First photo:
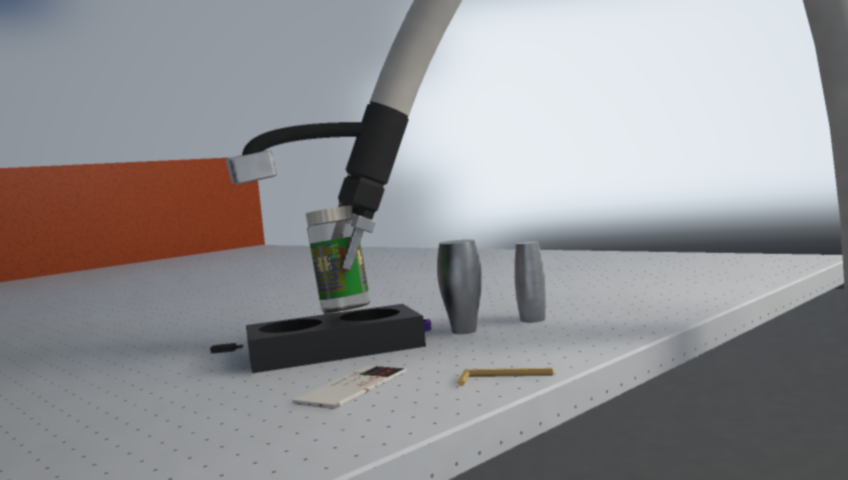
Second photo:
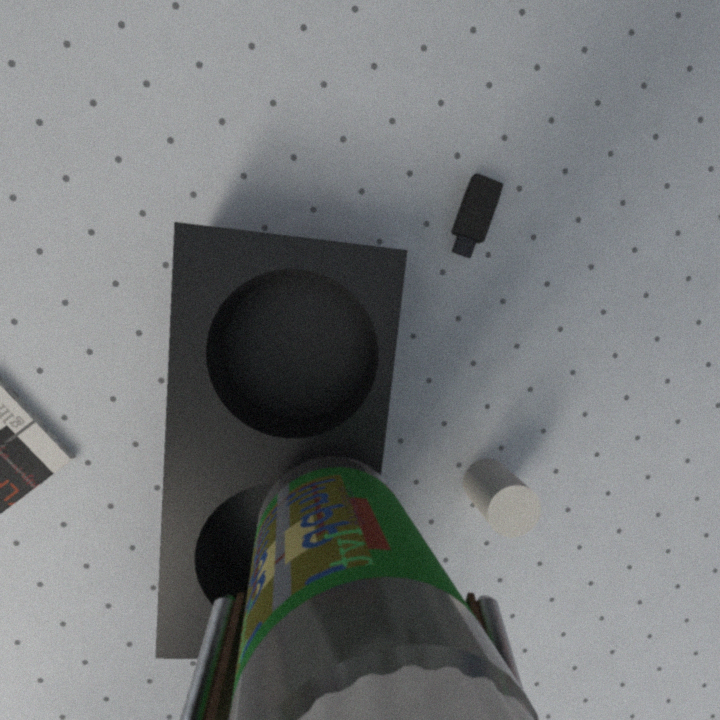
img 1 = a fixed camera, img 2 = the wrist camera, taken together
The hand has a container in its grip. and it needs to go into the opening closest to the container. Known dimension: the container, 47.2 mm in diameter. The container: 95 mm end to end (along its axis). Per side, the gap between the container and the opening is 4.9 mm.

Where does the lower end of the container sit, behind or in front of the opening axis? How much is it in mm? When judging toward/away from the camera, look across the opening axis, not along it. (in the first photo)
13.5 mm behind

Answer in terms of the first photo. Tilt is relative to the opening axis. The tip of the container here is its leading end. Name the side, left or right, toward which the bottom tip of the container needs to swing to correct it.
left

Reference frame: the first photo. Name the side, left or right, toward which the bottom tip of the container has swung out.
right

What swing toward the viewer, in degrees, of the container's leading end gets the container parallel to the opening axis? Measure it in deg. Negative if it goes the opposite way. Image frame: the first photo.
-4.3

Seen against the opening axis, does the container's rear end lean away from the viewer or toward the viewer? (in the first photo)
Away

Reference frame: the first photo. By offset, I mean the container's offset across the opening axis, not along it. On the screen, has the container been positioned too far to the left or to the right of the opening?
It has been positioned too far to the left.

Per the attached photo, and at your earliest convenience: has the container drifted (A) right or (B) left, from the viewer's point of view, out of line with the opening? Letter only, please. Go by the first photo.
B

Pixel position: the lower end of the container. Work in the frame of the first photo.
(346, 307)

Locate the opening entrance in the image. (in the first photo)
(369, 314)

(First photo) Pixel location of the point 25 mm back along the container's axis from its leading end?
(341, 281)

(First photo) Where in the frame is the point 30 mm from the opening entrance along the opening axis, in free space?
(366, 282)

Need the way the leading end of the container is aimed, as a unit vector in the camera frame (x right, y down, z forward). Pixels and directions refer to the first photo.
[0.17, 0.99, 0.02]

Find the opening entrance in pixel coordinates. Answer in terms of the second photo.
(276, 558)

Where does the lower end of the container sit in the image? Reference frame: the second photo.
(329, 522)

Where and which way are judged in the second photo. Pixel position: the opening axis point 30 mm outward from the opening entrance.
(264, 626)

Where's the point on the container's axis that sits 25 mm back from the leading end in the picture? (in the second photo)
(339, 566)

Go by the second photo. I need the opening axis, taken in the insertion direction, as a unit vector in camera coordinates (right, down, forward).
[-0.09, -0.13, 0.99]

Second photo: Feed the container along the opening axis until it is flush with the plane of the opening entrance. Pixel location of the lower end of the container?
(328, 513)

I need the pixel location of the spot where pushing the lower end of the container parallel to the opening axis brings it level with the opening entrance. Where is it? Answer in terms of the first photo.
(347, 314)
